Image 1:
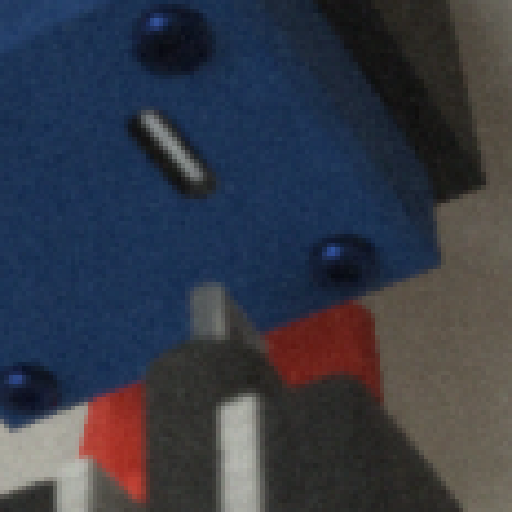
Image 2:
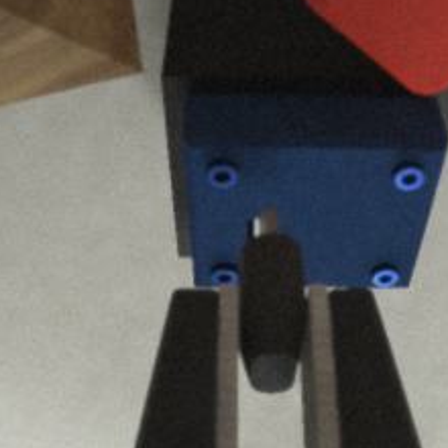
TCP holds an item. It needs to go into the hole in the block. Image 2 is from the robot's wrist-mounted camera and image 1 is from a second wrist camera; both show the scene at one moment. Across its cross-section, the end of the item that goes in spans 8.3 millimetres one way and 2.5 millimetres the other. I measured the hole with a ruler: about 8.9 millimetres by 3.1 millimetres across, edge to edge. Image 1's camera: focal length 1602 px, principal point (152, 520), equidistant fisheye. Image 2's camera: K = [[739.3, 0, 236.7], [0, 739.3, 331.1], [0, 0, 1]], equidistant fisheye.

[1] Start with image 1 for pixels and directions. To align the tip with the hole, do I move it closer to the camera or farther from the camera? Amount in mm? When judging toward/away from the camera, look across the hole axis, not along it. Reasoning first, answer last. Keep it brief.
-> Image 1: tip at (229, 320), hole at (173, 155)
Image 2: tip at (268, 227), hole at (256, 236)
Let g be the gap along the axis, d the offset away from image 1's camera, and s the offset to the right in image 1
s ≈ 3.4 mm
In image 1 it looks 11.0 mm out along the axis: 0.68 g + 0.73 d - 0.02 s = 11.0
In image 2 it looks -1.3 mm out along the axis: 0.75 g - 0.57 d - 0.34 s = -1.3
Solving: g = 6.6 mm, d = 9.0 mm
Answer: 9.0 mm closer
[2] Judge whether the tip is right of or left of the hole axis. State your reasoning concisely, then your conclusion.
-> Tip at (229, 320), hole at (173, 155)
Gap along the axis ≈ 6.7 mm
Pushed straight in, it lands at (226, 248)
Its miss has a component of 50.8 px right
Scale that way ≈ 14.79 px/mm
Offset = 50.8 / 14.79 = 3.4 mm
Answer: right
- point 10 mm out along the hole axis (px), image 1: (174, 265)
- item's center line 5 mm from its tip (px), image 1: (231, 377)
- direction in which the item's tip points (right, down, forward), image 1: [0.00, -0.83, 0.56]
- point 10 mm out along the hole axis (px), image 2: (257, 286)
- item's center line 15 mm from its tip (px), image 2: (271, 312)
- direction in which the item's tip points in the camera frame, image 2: [0.00, -0.83, 0.56]
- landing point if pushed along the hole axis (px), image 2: (267, 194)
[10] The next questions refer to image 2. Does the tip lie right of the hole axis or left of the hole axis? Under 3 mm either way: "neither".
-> neither
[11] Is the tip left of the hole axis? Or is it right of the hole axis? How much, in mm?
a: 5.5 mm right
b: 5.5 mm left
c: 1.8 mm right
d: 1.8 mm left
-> c
